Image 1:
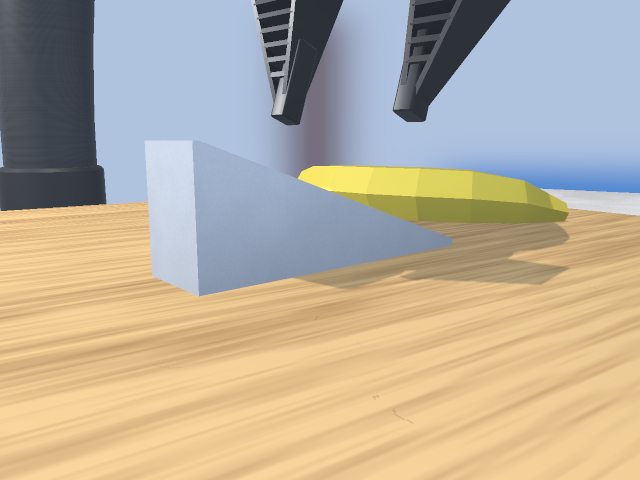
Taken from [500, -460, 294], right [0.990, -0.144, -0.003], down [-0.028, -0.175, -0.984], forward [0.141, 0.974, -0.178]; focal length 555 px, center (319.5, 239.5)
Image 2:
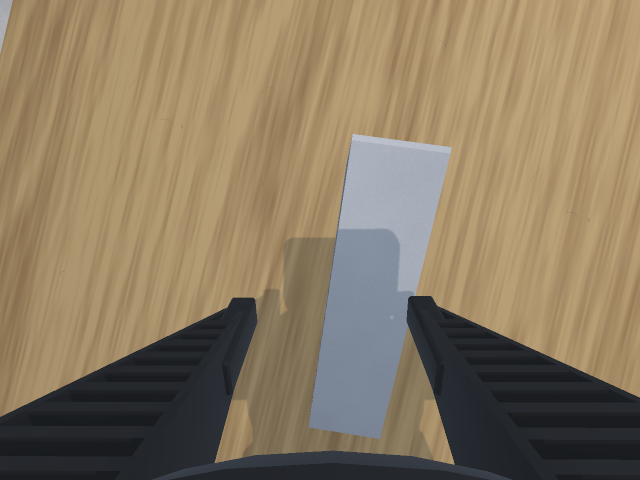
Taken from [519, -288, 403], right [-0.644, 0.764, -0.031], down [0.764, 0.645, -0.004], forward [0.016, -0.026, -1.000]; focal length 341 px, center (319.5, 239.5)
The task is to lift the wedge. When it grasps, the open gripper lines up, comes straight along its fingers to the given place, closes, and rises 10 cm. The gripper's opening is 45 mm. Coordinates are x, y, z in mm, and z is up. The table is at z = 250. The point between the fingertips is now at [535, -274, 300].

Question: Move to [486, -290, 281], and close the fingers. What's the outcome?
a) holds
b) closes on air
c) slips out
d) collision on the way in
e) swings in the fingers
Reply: a

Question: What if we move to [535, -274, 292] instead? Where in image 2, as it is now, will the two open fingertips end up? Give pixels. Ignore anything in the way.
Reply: [262, 305] and [401, 304]

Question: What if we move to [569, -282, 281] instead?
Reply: [192, 358] and [316, 358]

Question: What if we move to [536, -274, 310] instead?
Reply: [247, 319] and [412, 318]

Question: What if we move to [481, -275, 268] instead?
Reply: [361, 190] and [477, 188]

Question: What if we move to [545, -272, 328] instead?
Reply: [207, 376] and [410, 376]

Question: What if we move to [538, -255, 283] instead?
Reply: [302, 343] and [431, 342]

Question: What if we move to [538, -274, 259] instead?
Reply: [272, 297] and [379, 296]
